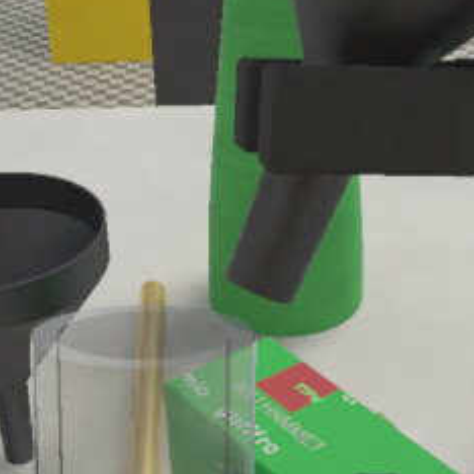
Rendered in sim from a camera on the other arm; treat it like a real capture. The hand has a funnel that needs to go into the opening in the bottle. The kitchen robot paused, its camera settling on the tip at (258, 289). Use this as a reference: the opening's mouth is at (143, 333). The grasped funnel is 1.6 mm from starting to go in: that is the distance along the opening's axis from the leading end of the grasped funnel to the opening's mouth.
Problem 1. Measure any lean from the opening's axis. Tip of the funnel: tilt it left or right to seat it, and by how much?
Right by 21°
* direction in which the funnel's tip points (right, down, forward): [-0.37, 0.92, 0.16]
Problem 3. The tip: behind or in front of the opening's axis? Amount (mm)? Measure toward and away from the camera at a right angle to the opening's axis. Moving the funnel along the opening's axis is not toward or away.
11.8 mm behind
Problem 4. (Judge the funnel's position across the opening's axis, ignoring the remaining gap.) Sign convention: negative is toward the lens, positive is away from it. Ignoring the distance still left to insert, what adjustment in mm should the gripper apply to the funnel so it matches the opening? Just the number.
-11.8
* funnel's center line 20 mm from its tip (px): (332, 112)
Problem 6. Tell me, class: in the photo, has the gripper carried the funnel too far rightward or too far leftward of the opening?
It has carried it too far rightward.
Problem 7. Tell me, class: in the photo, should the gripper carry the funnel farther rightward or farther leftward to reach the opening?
It should carry it farther leftward.
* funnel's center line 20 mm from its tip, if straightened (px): (261, 99)
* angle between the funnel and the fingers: 70°
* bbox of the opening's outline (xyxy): [56, 311, 229, 359]
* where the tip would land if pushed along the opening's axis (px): (258, 303)
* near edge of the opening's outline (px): (138, 359)
